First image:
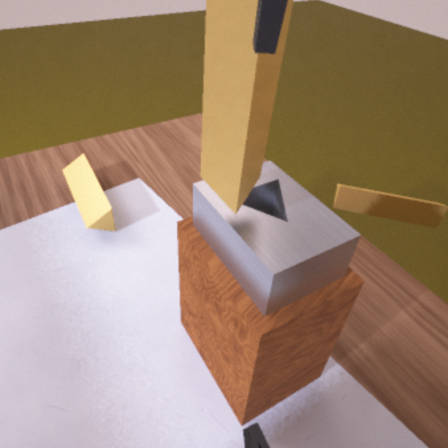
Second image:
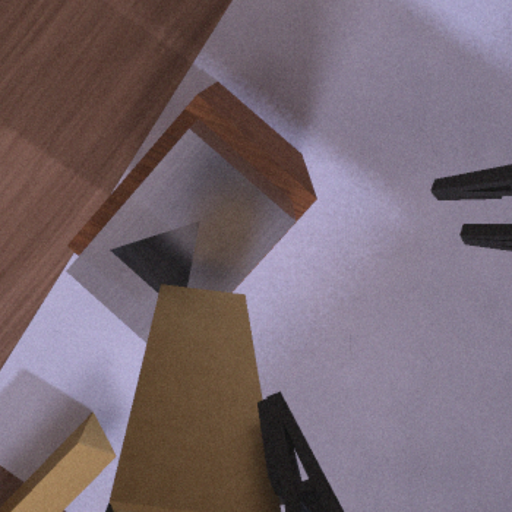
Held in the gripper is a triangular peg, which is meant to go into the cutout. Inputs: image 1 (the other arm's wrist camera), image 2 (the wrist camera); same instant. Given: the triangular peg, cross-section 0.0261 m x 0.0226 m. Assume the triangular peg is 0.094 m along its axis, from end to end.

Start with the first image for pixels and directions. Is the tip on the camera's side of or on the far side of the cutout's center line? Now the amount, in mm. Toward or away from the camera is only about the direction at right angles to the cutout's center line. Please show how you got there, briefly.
The first image: tip at (232, 189), cutout at (262, 198)
The second image: tip at (200, 312), cutout at (163, 262)
Let g be the gap along the axis, d the offset away from the first image's camera, and s the offset to the right in the first image
s ≈ -13.8 mm
In the first image it looks 1.8 mm out along the axis: 0.8 g + 0.61 d + 0.03 s = 1.8
In the second image it looks 17.0 mm across the axis (right is positive): -0.8 d - 0.6 s = 17.0
Solving: g = 11.1 mm, d = -10.9 mm
Final answer: camera's side, 10.9 mm
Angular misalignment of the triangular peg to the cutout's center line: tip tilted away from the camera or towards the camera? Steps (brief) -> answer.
If it were straight, the triangular peg would be seen about 54° from end-on
It's seen about 47° from end-on
Its rear end leans 54 - 47 = 7° towards the camera, so its tip points away from the camera
Final answer: away
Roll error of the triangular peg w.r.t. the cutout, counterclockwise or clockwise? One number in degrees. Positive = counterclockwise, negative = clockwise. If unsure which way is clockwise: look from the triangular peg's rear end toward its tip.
-26
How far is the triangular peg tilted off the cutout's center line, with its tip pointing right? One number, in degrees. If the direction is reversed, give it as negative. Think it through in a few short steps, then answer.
Tip at (232, 189)
50 mm back along its center line: (245, 76)
If it were straight, that would be at (242, 69)
The difference has a component of 4.9 px right
At about 3.05 px/mm, that's 4.9 / 3.05 = 1.6 mm
Its rear end leans asin(1.6 / 50) = 2° that way, so its tip points left
Final answer: -2
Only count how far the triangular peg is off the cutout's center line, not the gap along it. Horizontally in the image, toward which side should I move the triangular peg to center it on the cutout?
The right.
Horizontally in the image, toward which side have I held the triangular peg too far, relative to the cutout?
The left.
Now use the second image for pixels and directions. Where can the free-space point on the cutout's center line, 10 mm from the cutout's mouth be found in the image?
(157, 273)
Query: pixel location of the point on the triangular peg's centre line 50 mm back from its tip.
(196, 402)
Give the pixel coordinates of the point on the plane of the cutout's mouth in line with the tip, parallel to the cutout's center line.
(203, 297)
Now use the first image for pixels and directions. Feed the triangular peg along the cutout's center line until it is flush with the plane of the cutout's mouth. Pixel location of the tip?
(230, 209)
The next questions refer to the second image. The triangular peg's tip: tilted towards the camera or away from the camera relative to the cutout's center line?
away
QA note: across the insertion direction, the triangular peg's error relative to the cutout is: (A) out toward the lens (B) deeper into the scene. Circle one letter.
B
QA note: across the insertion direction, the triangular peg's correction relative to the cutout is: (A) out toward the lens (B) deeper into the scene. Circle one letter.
A
